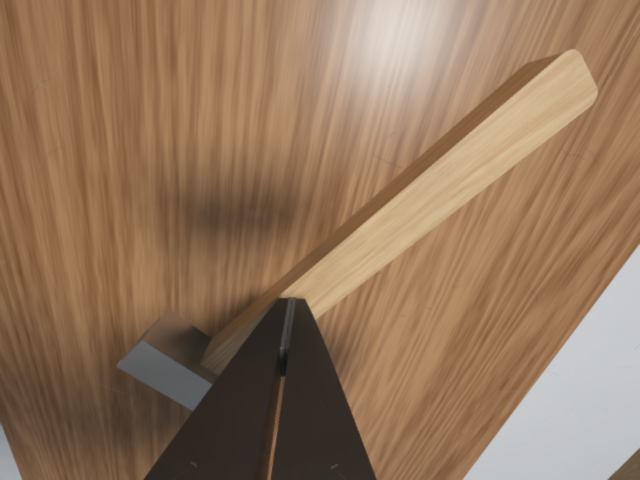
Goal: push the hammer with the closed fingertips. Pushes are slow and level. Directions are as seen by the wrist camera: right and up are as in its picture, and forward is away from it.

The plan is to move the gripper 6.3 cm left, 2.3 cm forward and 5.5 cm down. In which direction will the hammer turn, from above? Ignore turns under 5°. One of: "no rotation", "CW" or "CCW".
no rotation

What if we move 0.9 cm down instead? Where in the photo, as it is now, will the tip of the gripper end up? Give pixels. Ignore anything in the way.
(292, 327)

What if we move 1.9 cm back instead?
(288, 321)

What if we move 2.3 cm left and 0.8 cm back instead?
(240, 314)

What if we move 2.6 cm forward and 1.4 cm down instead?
(296, 322)

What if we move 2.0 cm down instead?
(292, 349)
